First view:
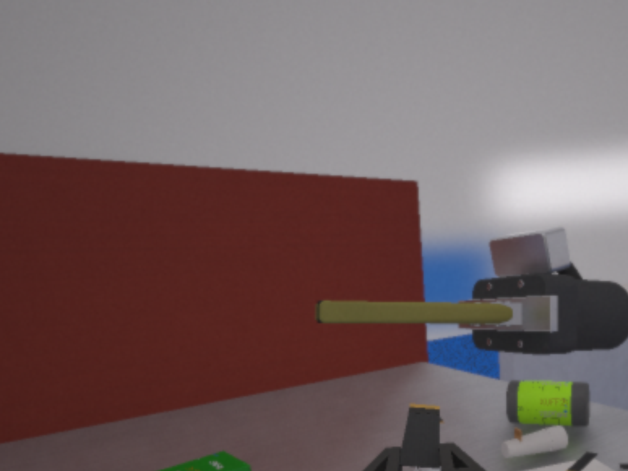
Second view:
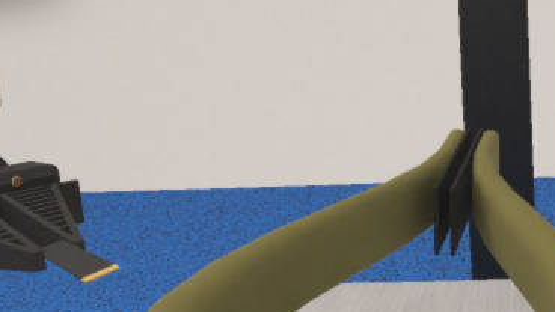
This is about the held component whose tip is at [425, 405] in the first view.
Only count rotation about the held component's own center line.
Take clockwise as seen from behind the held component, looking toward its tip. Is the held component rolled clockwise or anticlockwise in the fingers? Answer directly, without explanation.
Clockwise
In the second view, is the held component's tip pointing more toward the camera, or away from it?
Toward
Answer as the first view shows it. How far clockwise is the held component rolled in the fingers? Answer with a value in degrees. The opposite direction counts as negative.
8
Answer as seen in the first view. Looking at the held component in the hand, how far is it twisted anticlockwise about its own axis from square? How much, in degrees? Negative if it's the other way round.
-8
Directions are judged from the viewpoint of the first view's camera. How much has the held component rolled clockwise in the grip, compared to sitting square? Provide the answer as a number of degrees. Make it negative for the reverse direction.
8
